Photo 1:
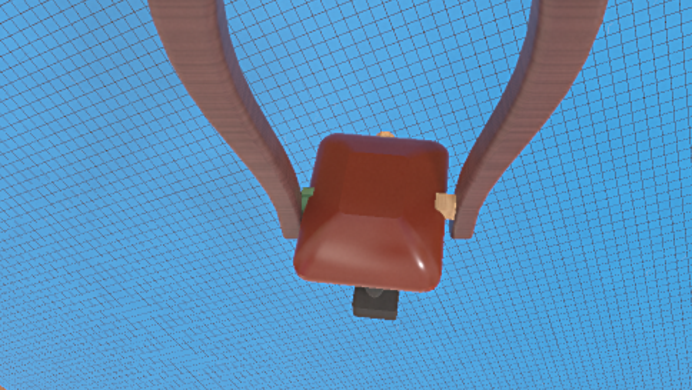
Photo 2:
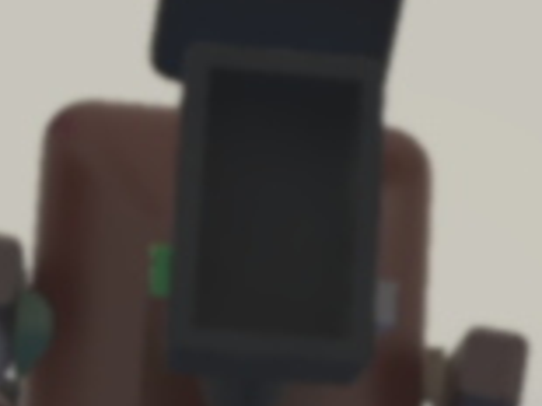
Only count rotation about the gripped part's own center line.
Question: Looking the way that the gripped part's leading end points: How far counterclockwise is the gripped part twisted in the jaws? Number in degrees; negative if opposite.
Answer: -7
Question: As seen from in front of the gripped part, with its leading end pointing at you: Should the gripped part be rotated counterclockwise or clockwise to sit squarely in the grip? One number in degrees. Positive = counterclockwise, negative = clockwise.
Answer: -7
